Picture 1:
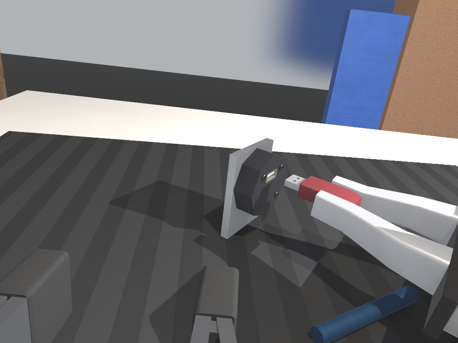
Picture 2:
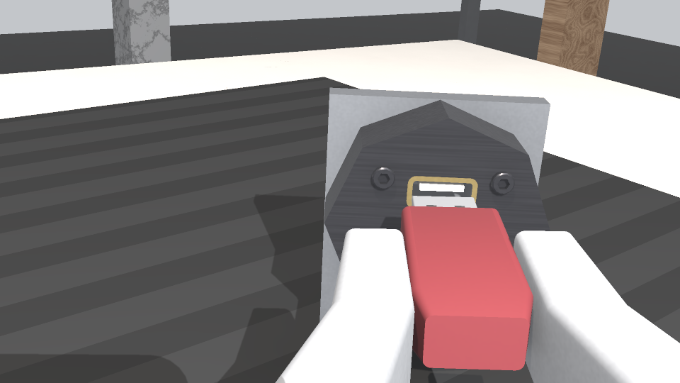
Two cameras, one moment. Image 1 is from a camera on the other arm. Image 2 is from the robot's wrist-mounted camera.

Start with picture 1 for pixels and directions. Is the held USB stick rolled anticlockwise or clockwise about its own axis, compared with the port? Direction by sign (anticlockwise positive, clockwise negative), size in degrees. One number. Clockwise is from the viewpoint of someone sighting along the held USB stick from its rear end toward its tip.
2
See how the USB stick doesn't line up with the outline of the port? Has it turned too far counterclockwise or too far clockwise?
counterclockwise
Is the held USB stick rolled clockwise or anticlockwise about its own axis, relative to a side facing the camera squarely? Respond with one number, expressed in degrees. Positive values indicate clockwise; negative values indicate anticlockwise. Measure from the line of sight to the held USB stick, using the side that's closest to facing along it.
-29
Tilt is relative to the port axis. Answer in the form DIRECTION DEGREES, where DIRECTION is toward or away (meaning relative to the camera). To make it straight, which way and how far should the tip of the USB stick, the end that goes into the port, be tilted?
toward 2
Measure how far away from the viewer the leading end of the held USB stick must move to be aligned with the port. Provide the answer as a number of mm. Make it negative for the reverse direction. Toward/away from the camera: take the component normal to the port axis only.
3
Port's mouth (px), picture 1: (271, 175)
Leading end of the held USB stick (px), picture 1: (288, 179)
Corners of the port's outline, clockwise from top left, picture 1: (267, 175), (276, 169), (275, 176), (266, 181)
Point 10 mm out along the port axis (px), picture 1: (284, 180)
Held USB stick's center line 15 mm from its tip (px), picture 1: (308, 187)
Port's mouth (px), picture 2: (441, 193)
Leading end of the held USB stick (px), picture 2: (442, 206)
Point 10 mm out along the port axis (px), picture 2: (448, 211)
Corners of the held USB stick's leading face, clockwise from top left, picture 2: (412, 195), (473, 196), (472, 218), (411, 216)
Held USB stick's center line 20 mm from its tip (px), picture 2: (453, 251)
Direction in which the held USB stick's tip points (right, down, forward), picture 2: [0.03, -0.37, 0.93]
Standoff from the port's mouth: 14 mm
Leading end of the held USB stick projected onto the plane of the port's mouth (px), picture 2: (433, 181)
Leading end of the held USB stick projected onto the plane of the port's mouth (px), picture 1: (270, 173)
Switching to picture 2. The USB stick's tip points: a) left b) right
b
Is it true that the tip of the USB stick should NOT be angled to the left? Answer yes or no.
no
